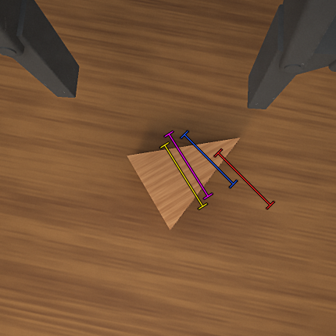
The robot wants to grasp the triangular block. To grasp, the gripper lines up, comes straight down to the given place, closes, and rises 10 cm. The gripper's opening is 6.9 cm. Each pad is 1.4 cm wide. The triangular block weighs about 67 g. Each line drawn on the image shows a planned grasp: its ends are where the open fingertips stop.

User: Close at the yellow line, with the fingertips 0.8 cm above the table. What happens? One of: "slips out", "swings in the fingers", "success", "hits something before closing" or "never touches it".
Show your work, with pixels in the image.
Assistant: Open fingertips: (164, 145) and (202, 206)
Way in: clear.
The fingers overlap it by 2.2 cm from their tips.
Width at the pads: 5.2 cm
Once gripped, the pads press on it about 20° from head-on.
Weight: about 67 g
Center of mass: (179, 176), 0.4 cm horizontally from the middle of where it's gripped
The pads can hold that.
Answer: success
